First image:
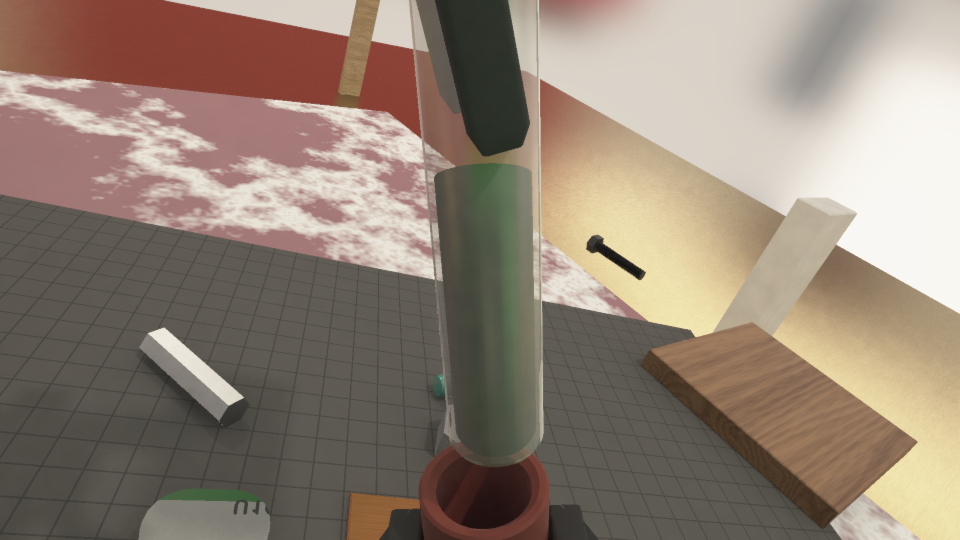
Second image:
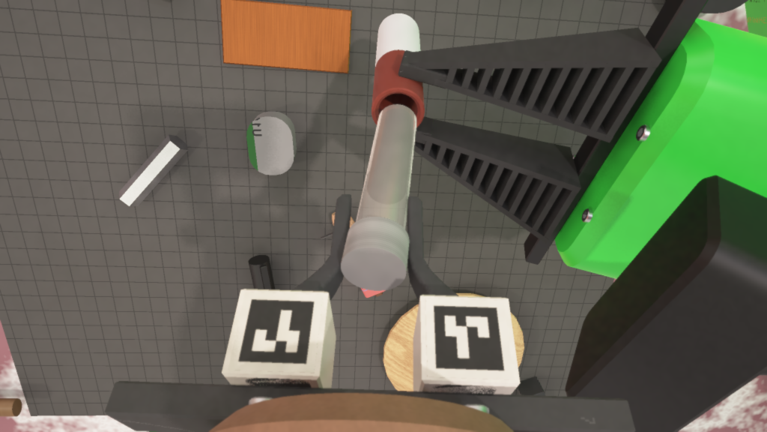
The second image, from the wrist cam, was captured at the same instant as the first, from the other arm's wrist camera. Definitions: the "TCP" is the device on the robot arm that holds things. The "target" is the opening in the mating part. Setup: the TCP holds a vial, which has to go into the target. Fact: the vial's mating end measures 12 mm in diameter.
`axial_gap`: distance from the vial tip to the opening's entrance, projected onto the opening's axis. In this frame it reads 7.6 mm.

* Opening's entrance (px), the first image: [483, 482]
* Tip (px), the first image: [496, 437]
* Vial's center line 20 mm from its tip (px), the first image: [489, 296]
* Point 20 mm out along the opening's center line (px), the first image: [477, 361]
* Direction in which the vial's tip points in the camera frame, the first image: [0.05, 0.91, 0.41]
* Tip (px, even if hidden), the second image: [397, 119]
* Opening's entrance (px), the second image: [397, 112]
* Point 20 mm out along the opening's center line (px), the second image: [397, 148]
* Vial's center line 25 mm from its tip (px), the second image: [389, 168]
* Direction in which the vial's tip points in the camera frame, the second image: [0.11, -0.68, 0.73]
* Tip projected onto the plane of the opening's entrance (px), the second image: [397, 107]
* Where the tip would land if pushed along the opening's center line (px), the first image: [497, 479]
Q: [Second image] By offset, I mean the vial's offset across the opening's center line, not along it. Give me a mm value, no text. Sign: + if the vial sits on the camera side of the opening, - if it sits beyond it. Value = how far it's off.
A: 2.0
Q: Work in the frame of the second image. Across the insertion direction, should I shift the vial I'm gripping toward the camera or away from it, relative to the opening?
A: I should shift it away from the camera.
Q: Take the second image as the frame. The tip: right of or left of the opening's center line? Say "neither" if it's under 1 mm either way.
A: neither
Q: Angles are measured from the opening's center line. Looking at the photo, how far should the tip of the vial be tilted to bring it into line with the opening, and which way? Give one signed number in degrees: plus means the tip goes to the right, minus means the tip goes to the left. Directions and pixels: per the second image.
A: -5°
